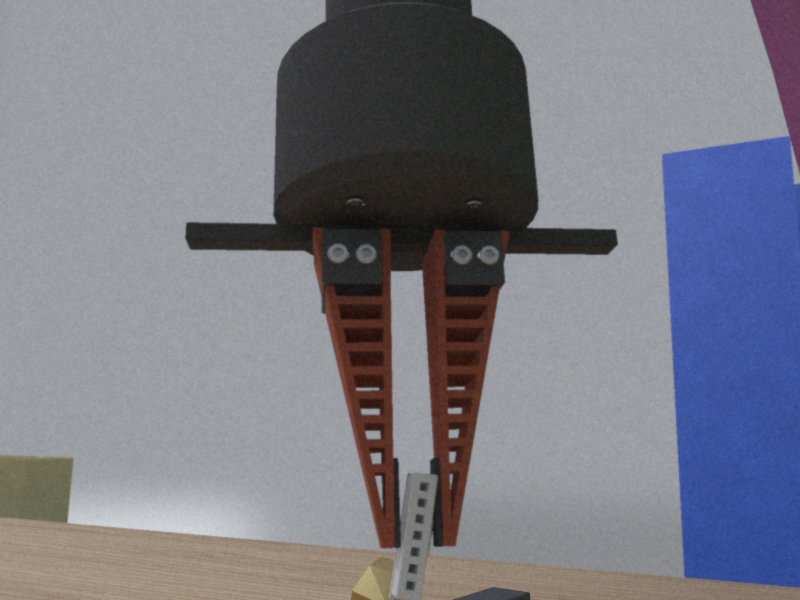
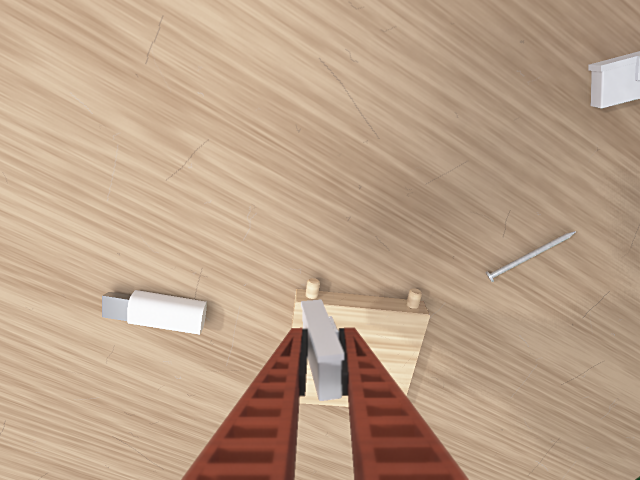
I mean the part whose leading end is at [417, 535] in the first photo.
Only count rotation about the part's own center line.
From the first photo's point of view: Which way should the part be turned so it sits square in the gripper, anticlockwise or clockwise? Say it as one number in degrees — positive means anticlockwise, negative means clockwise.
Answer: 10
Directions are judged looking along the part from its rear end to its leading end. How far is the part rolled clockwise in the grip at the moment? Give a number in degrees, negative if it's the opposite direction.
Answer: -10
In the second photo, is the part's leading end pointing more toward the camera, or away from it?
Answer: away
